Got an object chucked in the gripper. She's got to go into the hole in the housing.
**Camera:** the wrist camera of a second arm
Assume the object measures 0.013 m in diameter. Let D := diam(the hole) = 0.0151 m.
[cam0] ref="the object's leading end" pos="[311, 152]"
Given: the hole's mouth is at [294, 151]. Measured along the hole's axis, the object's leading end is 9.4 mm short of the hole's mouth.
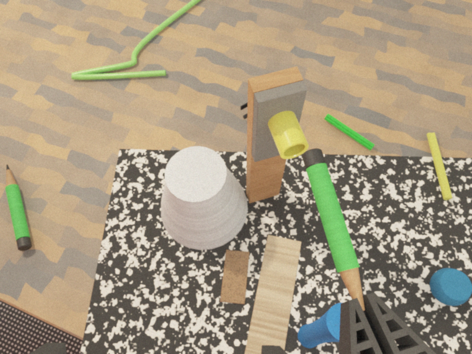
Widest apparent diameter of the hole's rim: 23 px
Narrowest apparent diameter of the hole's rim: 9 px
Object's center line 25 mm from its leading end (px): [322, 188]
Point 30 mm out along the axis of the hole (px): [311, 190]
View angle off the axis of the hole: 65°
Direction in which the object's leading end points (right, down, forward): [-0.23, -0.93, 0.30]
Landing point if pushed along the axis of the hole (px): [305, 139]
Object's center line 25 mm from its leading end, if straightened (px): [326, 186]
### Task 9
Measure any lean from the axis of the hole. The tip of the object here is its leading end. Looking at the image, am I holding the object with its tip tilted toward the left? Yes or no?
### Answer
No
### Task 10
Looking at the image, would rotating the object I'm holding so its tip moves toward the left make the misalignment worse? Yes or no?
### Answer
No
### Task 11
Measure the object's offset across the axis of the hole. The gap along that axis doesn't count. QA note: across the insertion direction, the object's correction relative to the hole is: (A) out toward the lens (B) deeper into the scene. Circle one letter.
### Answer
B
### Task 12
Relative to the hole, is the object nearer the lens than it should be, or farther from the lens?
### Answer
Nearer
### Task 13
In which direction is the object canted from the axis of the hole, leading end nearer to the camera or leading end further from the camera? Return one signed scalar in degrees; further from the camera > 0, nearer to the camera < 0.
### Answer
-6
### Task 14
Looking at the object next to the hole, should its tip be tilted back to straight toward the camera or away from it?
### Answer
Its tip should be tilted back away from the camera.
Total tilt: 8°
